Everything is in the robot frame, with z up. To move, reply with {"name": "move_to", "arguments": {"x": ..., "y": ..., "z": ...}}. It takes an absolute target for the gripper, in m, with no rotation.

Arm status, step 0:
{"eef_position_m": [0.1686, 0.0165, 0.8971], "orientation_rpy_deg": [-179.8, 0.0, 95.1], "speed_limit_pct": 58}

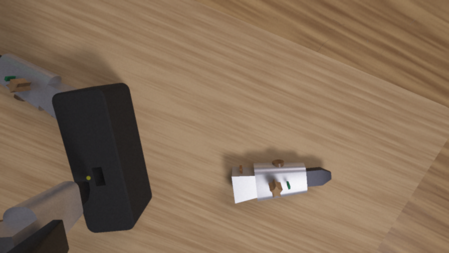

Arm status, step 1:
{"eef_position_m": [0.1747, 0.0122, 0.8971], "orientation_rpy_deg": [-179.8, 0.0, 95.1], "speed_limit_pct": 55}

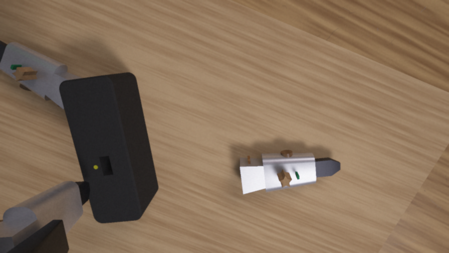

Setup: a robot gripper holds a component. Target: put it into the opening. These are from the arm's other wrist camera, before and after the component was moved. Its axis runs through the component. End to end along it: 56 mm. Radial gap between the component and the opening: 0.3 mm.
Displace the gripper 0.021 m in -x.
{"name": "move_to", "arguments": {"x": 0.1537, "y": 0.0122, "z": 0.8971}}
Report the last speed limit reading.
55%
